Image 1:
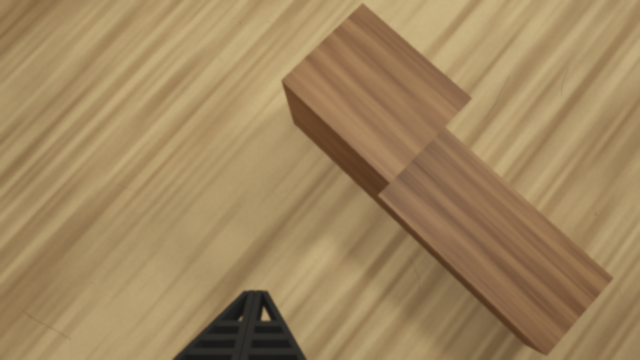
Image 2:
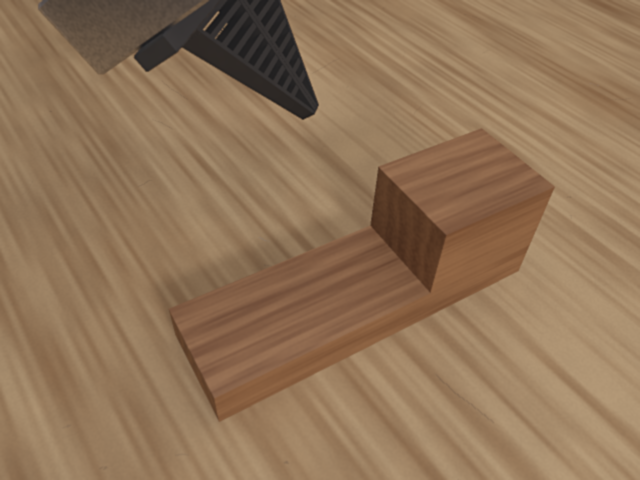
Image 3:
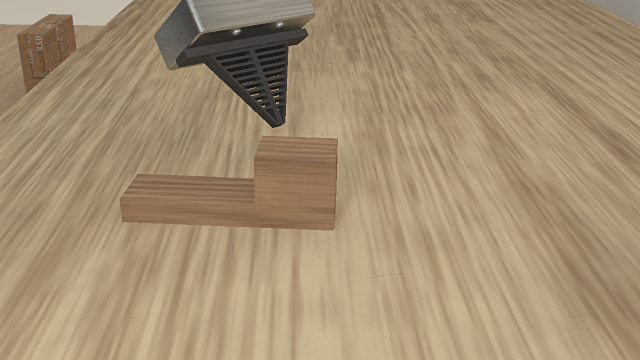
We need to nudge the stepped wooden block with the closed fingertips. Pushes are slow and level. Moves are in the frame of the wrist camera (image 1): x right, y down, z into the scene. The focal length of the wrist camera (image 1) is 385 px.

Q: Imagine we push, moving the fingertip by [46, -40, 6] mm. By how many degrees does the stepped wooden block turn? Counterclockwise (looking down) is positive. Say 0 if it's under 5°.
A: 0
